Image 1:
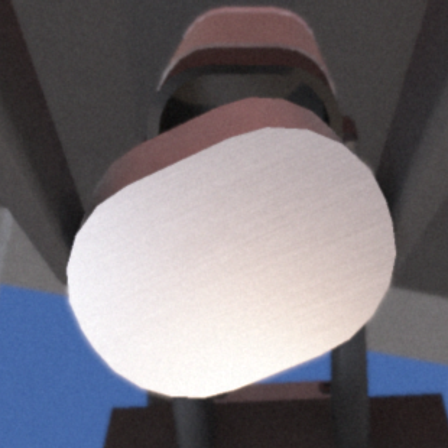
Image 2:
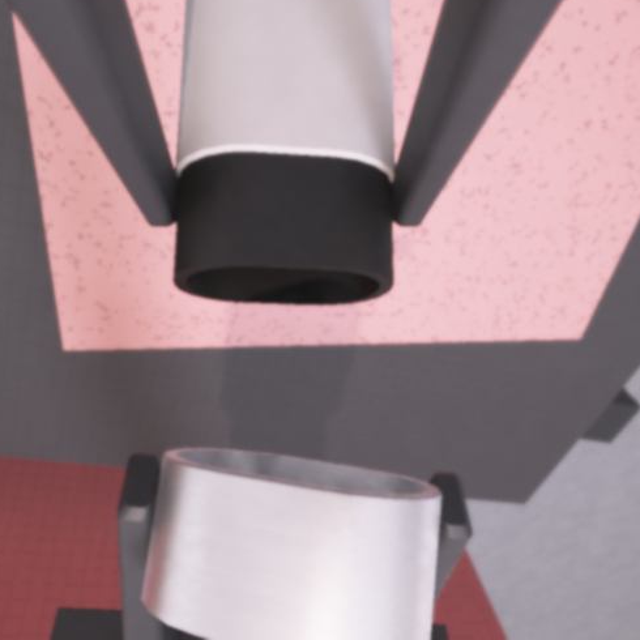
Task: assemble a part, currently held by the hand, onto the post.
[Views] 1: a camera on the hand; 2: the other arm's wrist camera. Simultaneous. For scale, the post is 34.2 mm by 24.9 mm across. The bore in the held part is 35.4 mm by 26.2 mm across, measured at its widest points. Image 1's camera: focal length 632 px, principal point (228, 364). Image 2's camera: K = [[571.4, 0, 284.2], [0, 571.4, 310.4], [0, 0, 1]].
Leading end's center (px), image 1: (223, 224)
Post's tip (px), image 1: (244, 142)
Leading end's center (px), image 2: (300, 468)
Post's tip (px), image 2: (283, 287)
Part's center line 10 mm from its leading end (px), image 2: (291, 542)
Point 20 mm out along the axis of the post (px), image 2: (281, 416)
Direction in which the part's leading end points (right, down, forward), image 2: [0.12, -0.98, 0.15]
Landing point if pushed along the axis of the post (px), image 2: (301, 282)
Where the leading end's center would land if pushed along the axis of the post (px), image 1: (230, 162)

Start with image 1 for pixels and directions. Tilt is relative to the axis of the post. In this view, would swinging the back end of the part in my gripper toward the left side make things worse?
No

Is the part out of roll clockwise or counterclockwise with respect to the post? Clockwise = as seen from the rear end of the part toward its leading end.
Counterclockwise

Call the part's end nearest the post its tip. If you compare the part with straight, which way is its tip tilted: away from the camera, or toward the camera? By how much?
Away from the camera, 4 degrees

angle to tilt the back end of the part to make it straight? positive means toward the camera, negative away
-4°

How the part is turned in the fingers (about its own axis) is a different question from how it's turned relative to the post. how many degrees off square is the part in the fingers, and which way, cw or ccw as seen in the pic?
23° ccw

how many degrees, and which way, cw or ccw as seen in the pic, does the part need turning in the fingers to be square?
23° cw

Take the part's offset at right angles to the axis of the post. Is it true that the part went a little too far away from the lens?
Yes

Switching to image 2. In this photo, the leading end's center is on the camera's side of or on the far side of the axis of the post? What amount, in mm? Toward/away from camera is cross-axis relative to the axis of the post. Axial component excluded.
3.3 mm to the camera's side

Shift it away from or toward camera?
Away
